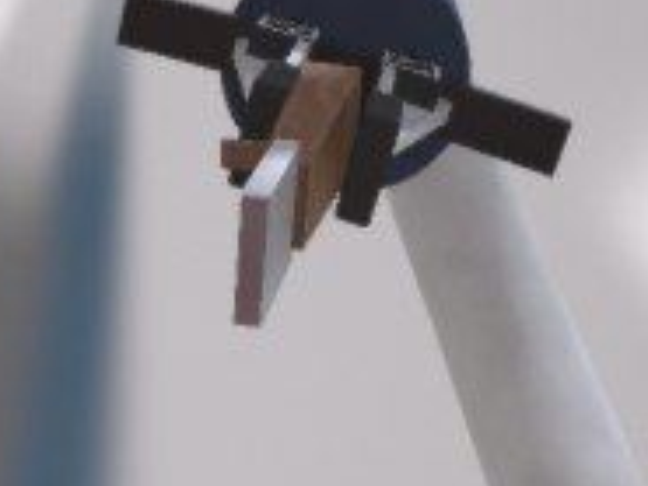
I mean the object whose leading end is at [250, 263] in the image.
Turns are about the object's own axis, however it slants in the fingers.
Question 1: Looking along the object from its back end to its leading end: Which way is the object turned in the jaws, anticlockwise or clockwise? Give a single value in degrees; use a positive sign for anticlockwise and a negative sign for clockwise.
-11
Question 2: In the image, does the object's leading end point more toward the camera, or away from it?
toward
